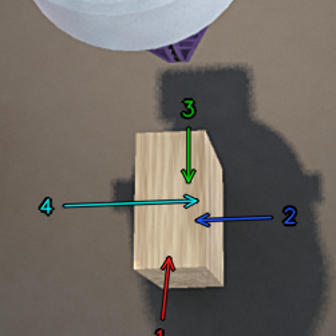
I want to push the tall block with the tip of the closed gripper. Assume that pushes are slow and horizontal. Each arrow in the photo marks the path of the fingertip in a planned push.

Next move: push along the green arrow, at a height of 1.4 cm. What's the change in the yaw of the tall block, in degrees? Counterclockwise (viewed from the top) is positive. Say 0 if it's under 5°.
0
